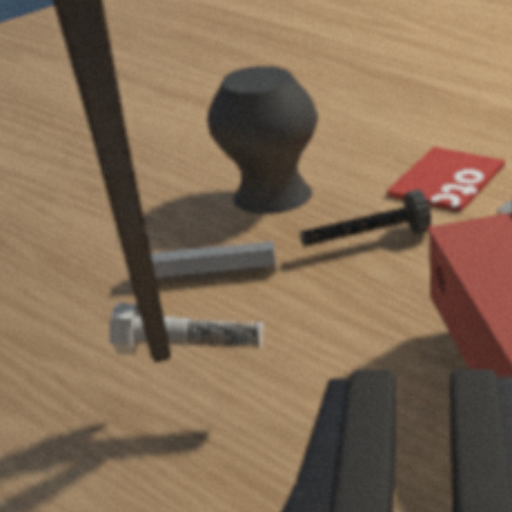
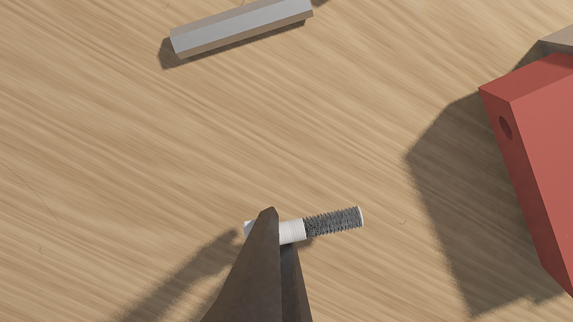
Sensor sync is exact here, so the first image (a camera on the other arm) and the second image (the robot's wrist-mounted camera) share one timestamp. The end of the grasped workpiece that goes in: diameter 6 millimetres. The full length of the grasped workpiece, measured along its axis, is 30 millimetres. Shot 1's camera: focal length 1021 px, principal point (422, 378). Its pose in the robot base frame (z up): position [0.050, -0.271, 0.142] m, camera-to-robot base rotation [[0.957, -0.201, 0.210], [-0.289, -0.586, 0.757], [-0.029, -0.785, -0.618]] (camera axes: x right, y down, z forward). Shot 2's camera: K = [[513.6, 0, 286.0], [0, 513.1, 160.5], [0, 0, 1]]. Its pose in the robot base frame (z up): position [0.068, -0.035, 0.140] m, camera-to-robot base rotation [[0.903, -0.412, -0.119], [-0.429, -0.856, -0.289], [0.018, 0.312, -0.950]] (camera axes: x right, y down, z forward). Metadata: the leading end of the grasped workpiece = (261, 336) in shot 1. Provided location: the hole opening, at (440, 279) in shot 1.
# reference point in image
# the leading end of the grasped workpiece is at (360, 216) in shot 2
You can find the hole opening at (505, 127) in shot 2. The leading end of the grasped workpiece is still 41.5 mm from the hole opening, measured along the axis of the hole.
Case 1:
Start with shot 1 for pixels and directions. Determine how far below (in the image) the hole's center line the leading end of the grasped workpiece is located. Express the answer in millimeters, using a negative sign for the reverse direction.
4.7
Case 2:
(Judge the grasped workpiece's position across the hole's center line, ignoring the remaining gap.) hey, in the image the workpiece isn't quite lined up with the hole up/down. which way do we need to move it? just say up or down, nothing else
up
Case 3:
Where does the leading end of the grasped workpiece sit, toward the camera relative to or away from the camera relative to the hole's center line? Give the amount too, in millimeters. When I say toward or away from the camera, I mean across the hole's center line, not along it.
toward, 5.0 mm
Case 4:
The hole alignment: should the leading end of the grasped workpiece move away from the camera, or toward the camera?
away
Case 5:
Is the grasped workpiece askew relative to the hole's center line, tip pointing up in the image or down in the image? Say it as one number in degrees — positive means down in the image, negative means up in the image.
14
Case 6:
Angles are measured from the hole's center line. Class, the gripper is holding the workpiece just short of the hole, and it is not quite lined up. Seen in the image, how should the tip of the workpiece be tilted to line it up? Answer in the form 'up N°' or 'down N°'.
up 14°
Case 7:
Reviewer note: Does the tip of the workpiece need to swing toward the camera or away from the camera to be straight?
The tip needs to swing 9° away from the camera.
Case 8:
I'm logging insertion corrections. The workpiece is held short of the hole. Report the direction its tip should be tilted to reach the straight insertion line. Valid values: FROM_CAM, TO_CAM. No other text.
FROM_CAM
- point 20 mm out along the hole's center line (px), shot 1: (353, 296)
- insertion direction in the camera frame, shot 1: [0.96, -0.20, 0.21]
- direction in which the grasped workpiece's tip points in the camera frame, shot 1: [1.00, 0.05, 0.07]
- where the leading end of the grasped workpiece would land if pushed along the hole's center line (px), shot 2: (512, 150)
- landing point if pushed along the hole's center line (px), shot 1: (450, 299)
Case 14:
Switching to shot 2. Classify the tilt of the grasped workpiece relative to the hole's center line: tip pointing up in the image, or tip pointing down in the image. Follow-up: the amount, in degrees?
down, 11 degrees
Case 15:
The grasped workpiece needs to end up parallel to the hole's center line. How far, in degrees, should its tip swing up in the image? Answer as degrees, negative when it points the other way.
11
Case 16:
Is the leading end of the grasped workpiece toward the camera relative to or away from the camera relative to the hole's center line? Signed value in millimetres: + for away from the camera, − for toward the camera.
3.7
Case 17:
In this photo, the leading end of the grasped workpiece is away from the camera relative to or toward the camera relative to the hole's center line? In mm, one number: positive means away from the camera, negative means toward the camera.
3.7
